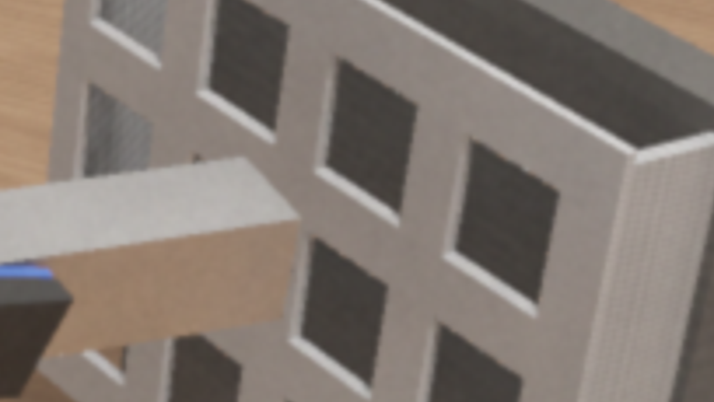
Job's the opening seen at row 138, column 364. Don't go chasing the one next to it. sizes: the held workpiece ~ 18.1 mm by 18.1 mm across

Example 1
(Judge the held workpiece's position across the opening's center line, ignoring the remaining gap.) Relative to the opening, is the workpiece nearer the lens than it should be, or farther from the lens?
Nearer
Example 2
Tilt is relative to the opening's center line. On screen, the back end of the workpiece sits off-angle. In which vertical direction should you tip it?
Down
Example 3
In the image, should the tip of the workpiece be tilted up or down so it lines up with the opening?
up
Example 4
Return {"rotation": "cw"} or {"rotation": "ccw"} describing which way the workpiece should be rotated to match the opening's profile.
{"rotation": "ccw"}
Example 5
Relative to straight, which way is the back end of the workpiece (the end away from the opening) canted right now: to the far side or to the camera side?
Far side
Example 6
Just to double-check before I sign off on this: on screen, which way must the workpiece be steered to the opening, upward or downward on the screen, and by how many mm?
Upward, 11.3 mm
